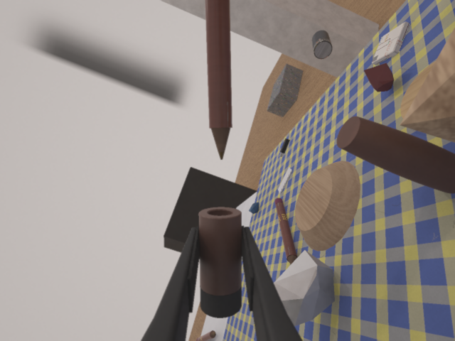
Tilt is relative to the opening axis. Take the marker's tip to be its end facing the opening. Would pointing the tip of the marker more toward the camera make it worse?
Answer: No
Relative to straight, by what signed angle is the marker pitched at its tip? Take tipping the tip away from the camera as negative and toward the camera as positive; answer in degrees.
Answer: -2.8°
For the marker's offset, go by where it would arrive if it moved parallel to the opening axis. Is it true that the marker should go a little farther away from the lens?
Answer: Yes
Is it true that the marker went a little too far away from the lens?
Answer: No
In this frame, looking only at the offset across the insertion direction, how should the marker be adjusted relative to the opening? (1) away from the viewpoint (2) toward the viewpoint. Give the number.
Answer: 1
